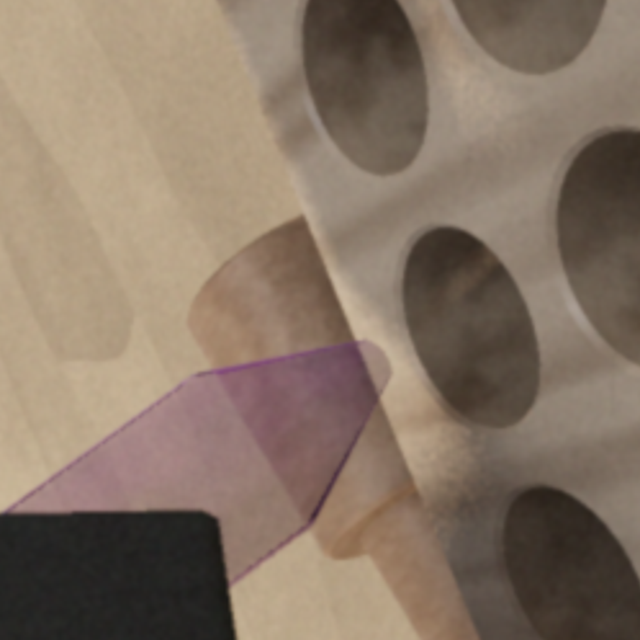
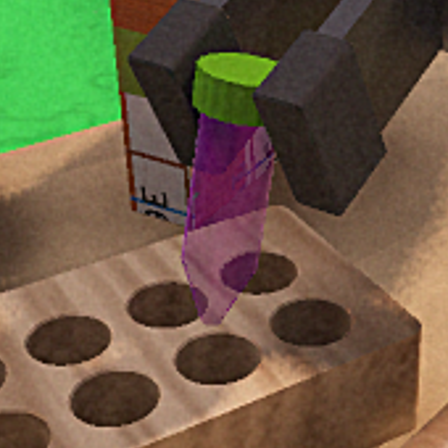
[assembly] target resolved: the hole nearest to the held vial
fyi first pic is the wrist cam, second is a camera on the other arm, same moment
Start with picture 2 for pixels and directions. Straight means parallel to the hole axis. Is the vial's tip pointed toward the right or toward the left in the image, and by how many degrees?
Toward the left, 11°

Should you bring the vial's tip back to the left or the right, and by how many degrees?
The right, 11°

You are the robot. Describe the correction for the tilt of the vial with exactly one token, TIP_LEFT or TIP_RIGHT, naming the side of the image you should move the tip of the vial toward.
TIP_RIGHT

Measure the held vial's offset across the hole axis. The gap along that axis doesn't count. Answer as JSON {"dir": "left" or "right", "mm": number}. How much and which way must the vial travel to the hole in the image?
{"dir": "right", "mm": 1}

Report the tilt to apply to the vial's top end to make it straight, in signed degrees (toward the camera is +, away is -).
+7°

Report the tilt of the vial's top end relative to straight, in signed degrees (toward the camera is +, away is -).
-7°

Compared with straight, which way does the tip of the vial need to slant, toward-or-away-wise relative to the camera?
Away from the camera
